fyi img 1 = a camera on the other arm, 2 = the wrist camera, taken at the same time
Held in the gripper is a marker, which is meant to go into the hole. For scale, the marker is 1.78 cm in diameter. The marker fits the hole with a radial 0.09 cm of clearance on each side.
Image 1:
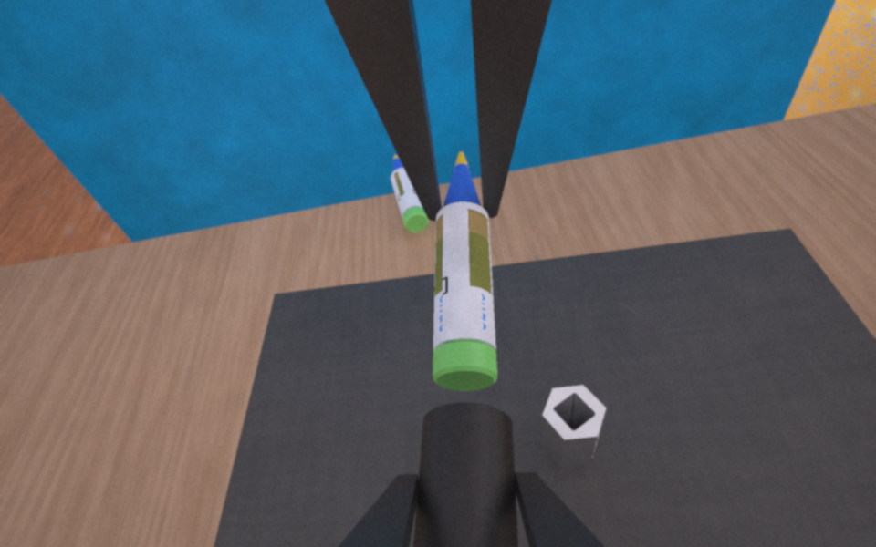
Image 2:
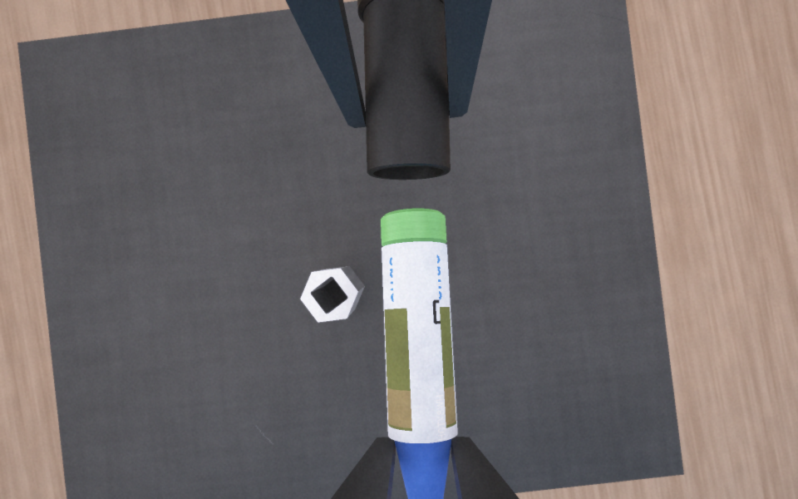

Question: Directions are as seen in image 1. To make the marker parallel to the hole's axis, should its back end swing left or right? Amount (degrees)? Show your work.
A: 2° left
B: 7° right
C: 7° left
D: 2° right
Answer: Leading end at (465, 381)
50 mm back along its center line: (462, 236)
If it were straight, that would be at (467, 250)
The difference has a component of 5.2 px left
At about 2.97 px/mm, that's 5.2 / 2.97 = 1.8 mm
Its back end leans asin(1.8 / 50) = 2° that way, so its leading end points right
Answer: D
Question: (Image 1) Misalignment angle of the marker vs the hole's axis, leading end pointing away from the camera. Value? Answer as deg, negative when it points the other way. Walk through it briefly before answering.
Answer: Leading end at (465, 381)
50 mm back along its center line: (462, 236)
If it were straight, that would be at (467, 250)
The difference has a component of 15.0 px toward the camera
At about 2.08 px/mm, that's 15.0 / 2.08 = 7.2 mm
Its back end leans asin(7.2 / 50) = 8° that way, so its leading end points away from the camera
Answer: 8
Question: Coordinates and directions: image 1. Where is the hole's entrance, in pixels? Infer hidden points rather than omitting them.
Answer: (467, 421)
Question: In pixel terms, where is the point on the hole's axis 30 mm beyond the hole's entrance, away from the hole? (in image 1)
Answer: (468, 326)
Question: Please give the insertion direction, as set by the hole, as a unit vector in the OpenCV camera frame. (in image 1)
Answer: [-0.05, 0.75, -0.65]
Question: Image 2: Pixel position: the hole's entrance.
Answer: (408, 173)
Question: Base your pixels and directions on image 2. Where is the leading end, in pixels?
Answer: (412, 215)
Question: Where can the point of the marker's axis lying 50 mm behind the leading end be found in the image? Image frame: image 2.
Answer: (421, 404)
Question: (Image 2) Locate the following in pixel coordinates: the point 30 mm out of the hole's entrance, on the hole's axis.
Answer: (411, 281)
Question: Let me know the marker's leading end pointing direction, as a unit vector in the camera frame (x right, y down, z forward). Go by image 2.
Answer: [-0.04, -0.99, 0.15]
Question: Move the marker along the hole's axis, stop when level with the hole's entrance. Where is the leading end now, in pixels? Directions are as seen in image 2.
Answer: (411, 173)
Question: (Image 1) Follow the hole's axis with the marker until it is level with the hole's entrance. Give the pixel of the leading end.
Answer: (464, 422)
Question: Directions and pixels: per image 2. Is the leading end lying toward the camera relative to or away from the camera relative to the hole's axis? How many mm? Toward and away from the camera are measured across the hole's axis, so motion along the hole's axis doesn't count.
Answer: away, 0.1 mm
